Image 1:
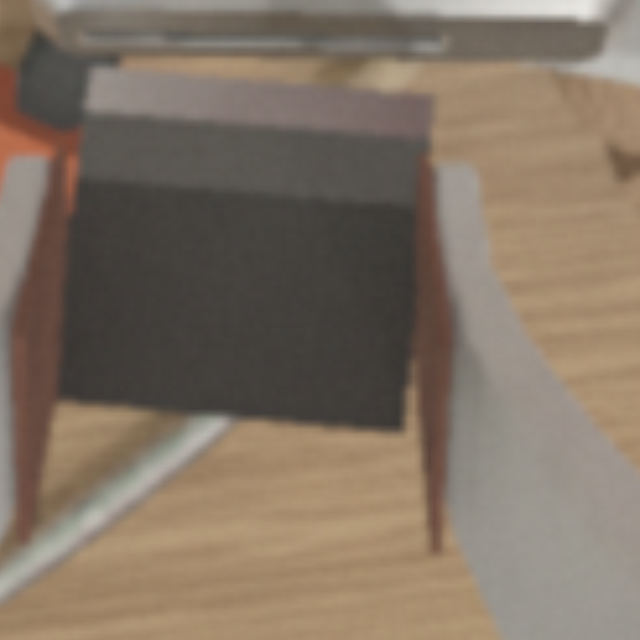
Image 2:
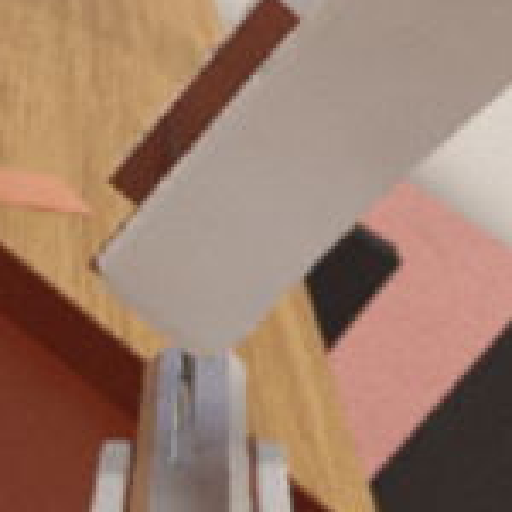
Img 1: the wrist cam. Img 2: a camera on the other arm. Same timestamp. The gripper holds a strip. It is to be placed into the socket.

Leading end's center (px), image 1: (263, 81)
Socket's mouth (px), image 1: (263, 40)
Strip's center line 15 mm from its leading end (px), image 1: (241, 250)
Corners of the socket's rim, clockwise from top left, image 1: (83, 32), (443, 38), (441, 48), (84, 42)
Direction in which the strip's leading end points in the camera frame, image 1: [0.11, -0.91, 0.41]
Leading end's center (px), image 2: (183, 374)
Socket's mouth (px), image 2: (185, 402)
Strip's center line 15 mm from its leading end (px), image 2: (178, 252)
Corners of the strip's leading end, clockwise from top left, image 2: (178, 338), (182, 338), (189, 415), (185, 416)
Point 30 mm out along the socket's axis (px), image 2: (182, 160)
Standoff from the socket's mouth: 4 mm
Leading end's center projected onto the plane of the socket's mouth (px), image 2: (183, 402)
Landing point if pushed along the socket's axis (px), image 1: (264, 41)
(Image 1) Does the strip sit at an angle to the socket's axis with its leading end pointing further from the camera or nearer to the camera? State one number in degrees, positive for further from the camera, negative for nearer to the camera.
-2
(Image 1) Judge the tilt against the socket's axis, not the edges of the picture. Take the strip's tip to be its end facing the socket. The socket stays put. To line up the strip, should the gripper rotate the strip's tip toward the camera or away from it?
Rotate the tip 2° away from the camera.
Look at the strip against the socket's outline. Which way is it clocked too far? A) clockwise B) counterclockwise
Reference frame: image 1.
B
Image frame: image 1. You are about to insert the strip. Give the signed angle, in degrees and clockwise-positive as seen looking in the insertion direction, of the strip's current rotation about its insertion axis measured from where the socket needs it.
-3°
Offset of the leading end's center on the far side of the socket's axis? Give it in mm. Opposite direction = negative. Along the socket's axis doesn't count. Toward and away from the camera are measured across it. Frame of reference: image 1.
0
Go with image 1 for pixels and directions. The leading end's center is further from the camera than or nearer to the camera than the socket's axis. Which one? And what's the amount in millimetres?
0 mm
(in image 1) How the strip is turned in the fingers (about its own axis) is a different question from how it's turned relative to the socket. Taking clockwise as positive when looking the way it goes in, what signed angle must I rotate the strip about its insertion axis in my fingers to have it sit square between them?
3°
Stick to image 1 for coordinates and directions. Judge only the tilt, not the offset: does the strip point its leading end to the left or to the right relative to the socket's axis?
Right
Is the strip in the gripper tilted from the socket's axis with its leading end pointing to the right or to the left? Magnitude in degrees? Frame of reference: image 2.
2 degrees right
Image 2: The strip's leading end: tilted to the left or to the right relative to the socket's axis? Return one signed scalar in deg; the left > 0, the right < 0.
-2
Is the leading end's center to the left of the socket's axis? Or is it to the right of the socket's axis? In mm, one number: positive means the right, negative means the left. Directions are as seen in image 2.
0
